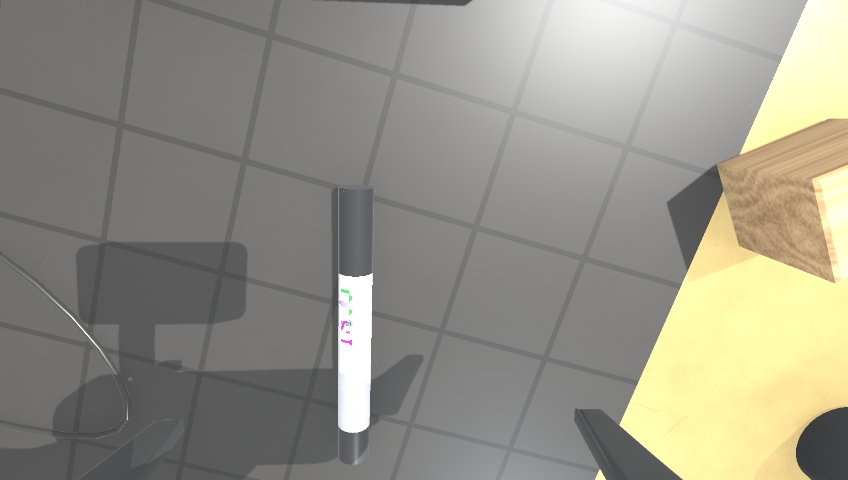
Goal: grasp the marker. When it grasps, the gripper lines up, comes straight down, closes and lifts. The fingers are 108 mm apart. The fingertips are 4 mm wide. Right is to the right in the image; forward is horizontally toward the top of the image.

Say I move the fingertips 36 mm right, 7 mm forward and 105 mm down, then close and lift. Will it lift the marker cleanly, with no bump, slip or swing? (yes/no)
no

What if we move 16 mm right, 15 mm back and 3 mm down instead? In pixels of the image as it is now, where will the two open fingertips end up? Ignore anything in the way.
[250, 462] and [619, 451]

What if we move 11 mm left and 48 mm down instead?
[213, 346] and [504, 339]
